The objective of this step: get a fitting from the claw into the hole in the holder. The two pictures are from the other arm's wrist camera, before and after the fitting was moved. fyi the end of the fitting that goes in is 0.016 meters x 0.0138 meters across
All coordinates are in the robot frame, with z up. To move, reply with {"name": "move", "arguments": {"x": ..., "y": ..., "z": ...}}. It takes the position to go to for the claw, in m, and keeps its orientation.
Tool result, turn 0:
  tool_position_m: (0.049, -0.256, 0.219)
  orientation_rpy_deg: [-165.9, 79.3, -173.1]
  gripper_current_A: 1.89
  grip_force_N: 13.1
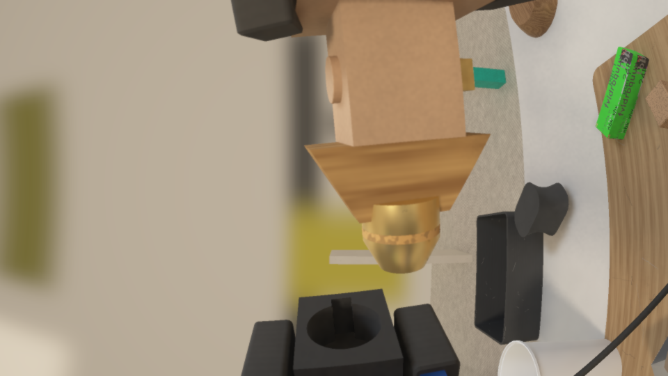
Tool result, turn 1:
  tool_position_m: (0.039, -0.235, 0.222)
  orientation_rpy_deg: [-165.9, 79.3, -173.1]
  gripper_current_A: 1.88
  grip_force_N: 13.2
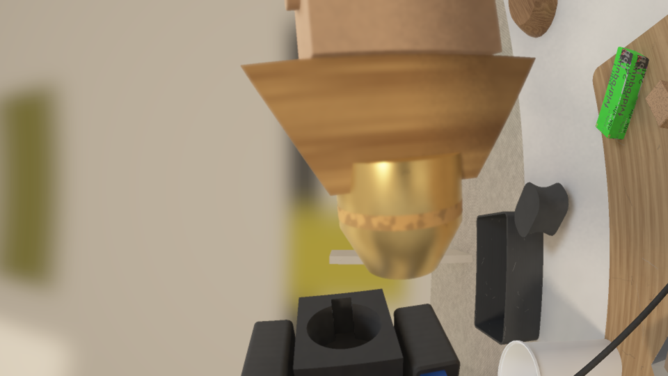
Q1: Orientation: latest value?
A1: [-165.9, 79.3, -173.1]
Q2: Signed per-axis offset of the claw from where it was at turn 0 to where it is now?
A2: (-0.010, 0.021, 0.003)
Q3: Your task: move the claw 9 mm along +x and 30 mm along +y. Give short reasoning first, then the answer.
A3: Now at (0.039, -0.235, 0.222)
Move by (0.009, 0.030, 0.000)
x: 0.039 + 0.009 = 0.048
y: -0.235 + 0.030 = -0.205
z: 0.222 + 0.000 = 0.222
Answer: {"name": "move", "arguments": {"x": 0.048, "y": -0.205, "z": 0.222}}
